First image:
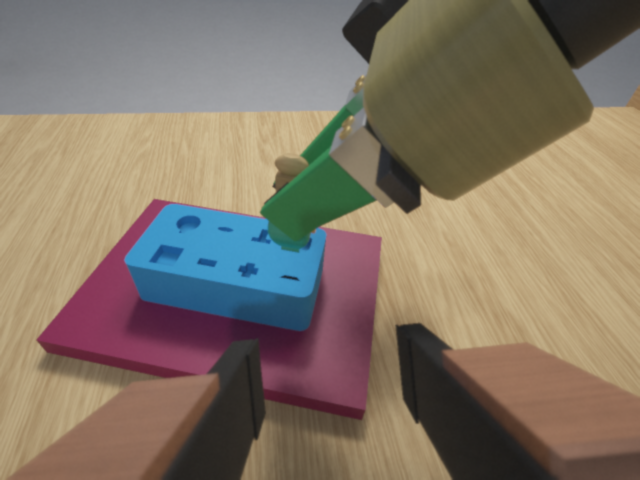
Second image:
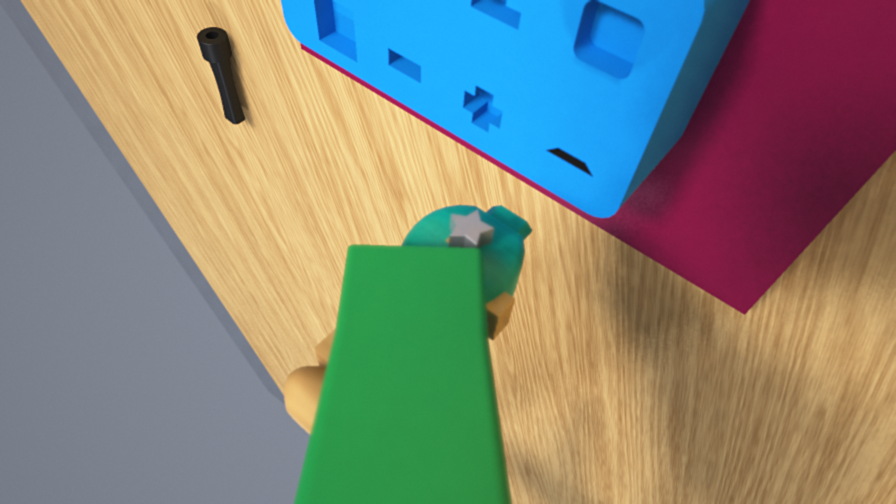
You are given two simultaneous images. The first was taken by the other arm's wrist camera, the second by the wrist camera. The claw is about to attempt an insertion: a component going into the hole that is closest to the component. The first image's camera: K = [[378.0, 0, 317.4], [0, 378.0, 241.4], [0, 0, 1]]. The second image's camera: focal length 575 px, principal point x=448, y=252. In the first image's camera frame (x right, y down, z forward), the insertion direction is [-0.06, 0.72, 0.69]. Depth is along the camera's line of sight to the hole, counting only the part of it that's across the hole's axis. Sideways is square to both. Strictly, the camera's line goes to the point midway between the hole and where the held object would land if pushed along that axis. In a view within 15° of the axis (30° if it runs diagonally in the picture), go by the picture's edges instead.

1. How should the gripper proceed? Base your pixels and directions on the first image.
It's lined up and straight, so push it straight in.
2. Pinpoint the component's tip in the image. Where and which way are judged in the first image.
x=290, y=250
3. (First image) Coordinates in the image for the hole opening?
x=290, y=277
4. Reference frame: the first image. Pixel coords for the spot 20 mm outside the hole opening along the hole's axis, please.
x=290, y=254
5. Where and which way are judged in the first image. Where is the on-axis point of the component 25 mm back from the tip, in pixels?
x=290, y=216
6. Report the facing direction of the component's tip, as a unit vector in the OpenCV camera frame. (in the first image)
[-0.06, 0.72, 0.69]
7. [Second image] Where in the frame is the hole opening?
x=570, y=159
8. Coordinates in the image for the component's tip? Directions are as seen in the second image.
x=513, y=215
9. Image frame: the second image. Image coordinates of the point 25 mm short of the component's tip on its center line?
x=440, y=287
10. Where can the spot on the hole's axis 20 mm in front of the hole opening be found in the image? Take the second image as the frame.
x=522, y=206
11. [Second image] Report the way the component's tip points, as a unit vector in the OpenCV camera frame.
[0.63, -0.60, 0.49]
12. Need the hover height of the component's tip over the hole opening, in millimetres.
23.4 mm
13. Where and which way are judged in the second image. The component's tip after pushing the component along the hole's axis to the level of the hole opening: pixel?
x=570, y=159
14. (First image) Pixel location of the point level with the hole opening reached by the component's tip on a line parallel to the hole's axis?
x=290, y=277
